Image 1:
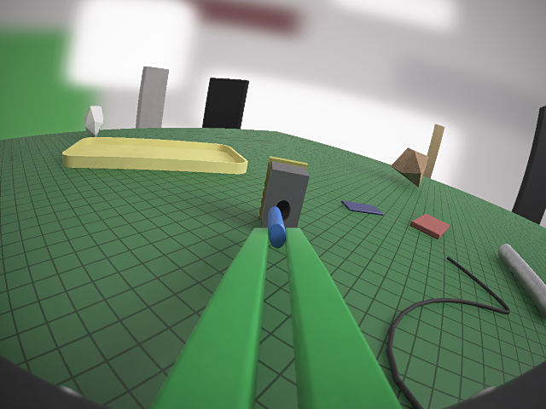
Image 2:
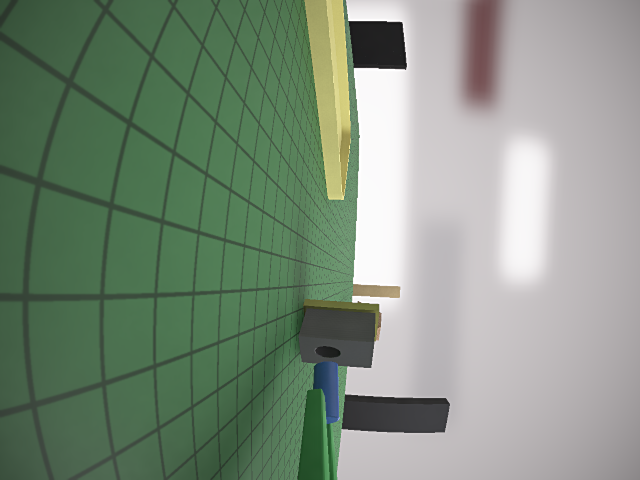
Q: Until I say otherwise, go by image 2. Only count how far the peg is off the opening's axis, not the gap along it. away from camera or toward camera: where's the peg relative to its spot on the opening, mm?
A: toward camera, 4.7 mm
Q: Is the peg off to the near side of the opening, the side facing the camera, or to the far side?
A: near
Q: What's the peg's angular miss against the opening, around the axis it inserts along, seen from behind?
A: 11 degrees counterclockwise
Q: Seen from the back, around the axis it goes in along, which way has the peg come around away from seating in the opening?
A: Counterclockwise
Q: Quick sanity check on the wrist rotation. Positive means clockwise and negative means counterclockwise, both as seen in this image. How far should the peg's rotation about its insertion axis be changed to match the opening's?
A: 11°
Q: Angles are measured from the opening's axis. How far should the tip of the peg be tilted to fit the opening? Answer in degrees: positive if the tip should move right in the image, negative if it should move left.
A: +8°
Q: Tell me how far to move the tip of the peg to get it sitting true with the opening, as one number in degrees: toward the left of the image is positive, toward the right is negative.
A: -8°
